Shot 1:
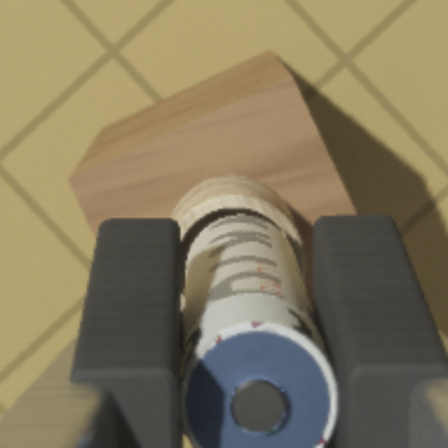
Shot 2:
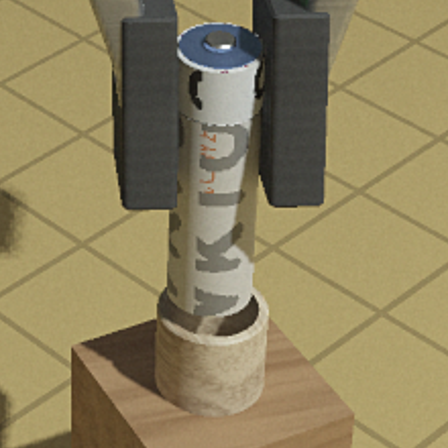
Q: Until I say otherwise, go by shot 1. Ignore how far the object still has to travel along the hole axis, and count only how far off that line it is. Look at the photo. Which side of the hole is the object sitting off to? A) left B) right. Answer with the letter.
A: B
